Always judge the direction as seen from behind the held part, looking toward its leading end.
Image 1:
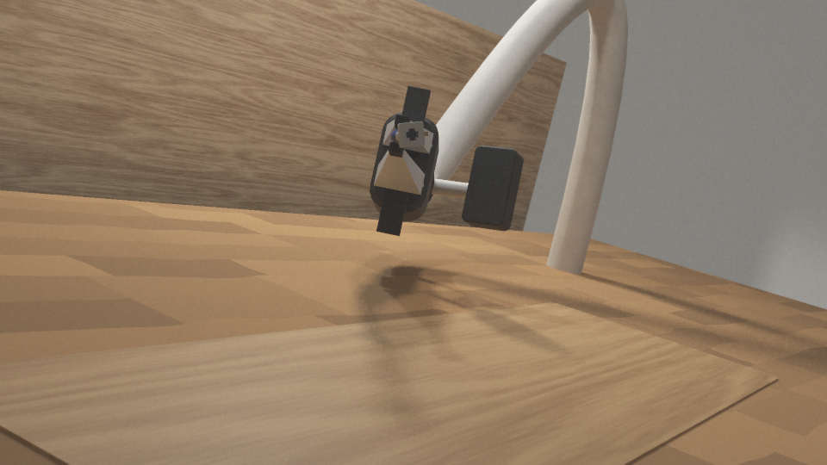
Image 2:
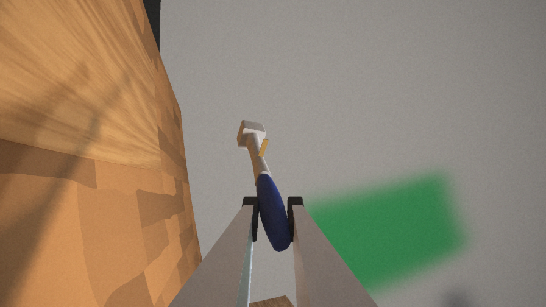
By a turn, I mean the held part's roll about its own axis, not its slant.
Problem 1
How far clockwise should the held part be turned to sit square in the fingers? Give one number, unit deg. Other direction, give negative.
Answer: -18

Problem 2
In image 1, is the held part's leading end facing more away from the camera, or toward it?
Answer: Toward
